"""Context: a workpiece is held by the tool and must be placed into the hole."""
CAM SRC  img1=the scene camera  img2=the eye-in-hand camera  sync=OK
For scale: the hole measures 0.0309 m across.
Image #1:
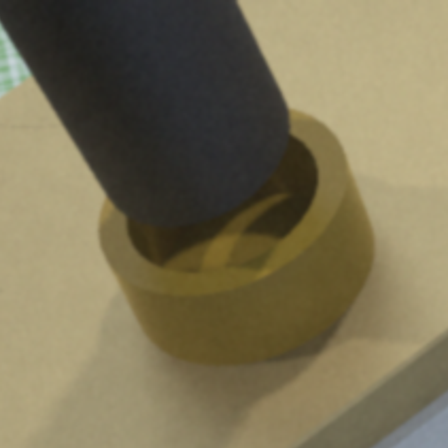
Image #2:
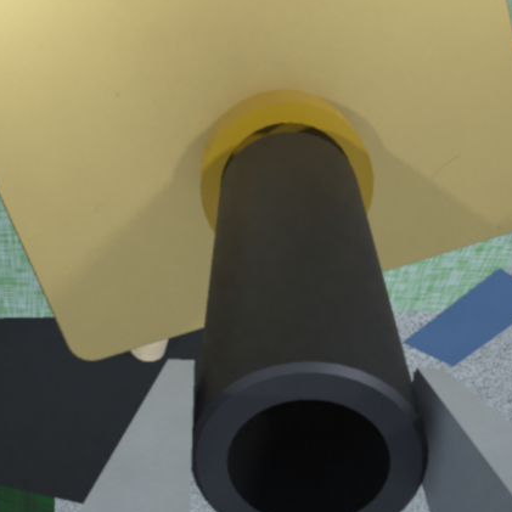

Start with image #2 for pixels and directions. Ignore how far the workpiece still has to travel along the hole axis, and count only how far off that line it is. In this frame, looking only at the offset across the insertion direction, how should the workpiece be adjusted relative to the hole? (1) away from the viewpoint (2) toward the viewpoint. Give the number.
1
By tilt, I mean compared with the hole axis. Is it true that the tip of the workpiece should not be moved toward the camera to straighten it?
Yes
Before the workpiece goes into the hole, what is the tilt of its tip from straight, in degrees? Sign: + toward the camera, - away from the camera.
+5°
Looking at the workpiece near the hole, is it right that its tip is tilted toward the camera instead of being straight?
Yes
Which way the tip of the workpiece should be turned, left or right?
It should be turned to the left.
